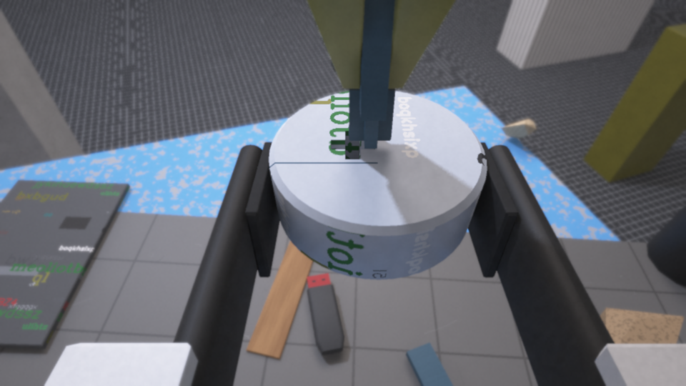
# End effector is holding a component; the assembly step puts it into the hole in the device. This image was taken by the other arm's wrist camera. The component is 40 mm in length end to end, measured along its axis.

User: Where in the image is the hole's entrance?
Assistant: (352, 144)

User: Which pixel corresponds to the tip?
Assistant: (369, 137)

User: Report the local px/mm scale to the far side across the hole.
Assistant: 3.0

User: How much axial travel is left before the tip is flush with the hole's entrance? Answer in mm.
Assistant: 2.2 mm

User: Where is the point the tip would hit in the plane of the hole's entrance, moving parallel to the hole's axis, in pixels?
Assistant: (369, 145)

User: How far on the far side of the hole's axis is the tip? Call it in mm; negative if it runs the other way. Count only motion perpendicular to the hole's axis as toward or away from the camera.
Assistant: -0.1

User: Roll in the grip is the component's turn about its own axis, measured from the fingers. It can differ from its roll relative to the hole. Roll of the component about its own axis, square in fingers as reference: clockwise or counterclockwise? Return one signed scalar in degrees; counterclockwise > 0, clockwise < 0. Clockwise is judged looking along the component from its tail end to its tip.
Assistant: 0

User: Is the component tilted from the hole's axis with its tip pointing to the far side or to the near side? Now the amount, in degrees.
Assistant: near side, 5°

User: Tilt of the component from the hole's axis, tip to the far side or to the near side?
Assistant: near side

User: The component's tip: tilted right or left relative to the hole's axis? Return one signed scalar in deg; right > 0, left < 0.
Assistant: 0

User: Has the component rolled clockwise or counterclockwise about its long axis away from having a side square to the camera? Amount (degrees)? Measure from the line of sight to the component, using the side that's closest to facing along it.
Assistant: counterclockwise, 4°

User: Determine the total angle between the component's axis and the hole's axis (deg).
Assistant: 5°
